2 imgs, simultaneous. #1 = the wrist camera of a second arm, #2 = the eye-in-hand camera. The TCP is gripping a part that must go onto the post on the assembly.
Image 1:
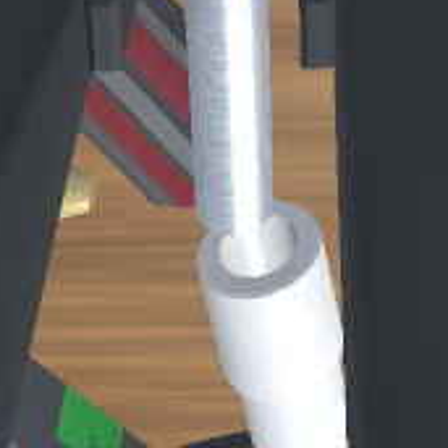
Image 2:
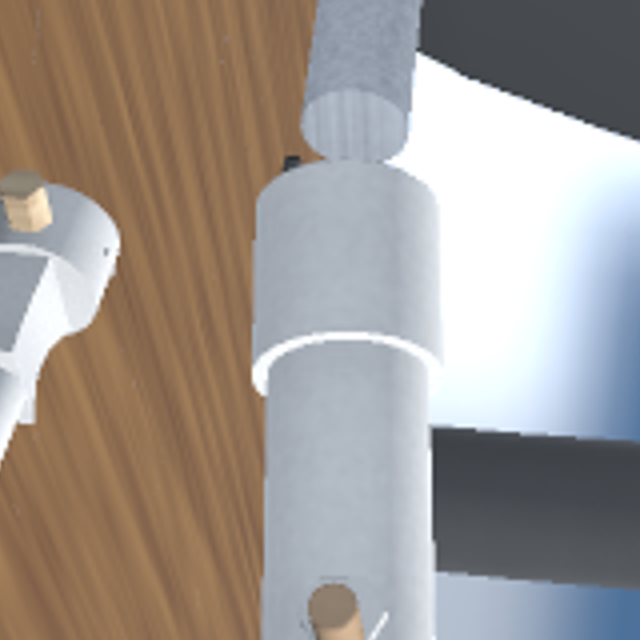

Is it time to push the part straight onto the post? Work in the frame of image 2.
Not yet. Swing the part's back end 5.7 degrees to the left and 9.1 degrees toward the viewer, pivoting on its leading end. Move the part 1.9 mm toward the viewer. Then push it straight on.
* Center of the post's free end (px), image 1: (234, 205)
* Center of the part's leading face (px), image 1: (258, 244)
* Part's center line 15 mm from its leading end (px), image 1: (290, 378)
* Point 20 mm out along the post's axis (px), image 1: (241, 373)
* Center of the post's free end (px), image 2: (354, 129)
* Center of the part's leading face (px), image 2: (348, 207)
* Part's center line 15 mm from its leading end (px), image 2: (348, 436)
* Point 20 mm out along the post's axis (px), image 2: (322, 399)
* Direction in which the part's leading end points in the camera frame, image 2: [-0.04, -0.91, 0.42]
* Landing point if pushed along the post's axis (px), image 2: (355, 150)
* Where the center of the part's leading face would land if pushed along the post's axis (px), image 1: (256, 203)

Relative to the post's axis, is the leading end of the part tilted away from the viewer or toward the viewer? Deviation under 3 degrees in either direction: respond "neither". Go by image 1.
Away

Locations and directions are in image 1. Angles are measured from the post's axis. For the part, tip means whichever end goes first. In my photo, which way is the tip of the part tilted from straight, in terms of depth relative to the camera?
Away from the camera
